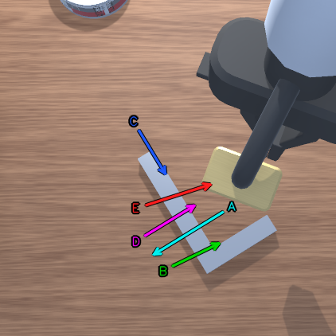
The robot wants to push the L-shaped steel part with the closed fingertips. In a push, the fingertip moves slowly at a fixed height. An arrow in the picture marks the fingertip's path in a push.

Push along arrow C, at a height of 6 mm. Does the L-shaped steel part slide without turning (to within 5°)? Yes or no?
Yes
